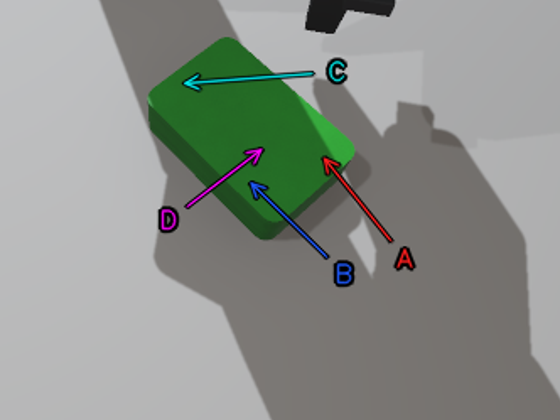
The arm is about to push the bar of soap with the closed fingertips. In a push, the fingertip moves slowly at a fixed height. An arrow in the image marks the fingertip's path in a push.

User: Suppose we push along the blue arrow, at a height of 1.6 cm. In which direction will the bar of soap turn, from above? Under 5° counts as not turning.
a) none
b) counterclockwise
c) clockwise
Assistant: c
